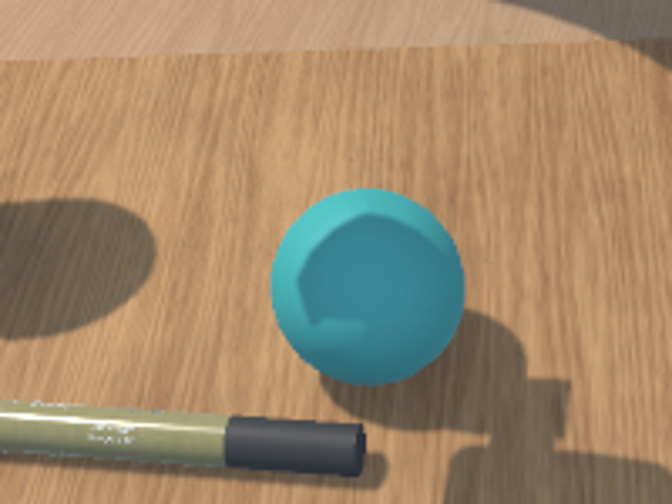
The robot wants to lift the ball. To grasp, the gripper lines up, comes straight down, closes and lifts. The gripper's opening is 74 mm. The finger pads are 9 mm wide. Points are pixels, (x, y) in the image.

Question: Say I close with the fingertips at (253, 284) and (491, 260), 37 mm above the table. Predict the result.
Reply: It's held firmly, and lifts cleanly.
